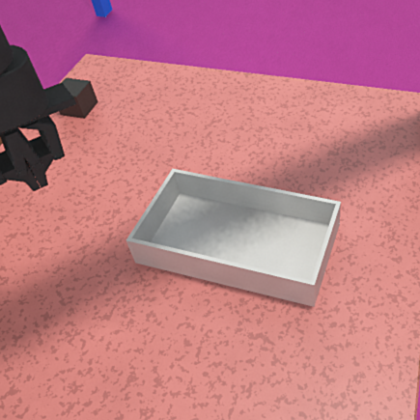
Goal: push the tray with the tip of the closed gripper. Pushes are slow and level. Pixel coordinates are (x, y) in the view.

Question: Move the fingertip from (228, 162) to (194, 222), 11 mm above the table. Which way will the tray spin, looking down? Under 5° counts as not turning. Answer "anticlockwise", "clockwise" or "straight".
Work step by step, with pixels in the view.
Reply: In the view, it goes mostly down.
The center of mass is at (238, 236).
The push's line passes left of the center of mass.
Pushing down, left of the center of mass, turns it counterclockwise.
Answer: anticlockwise
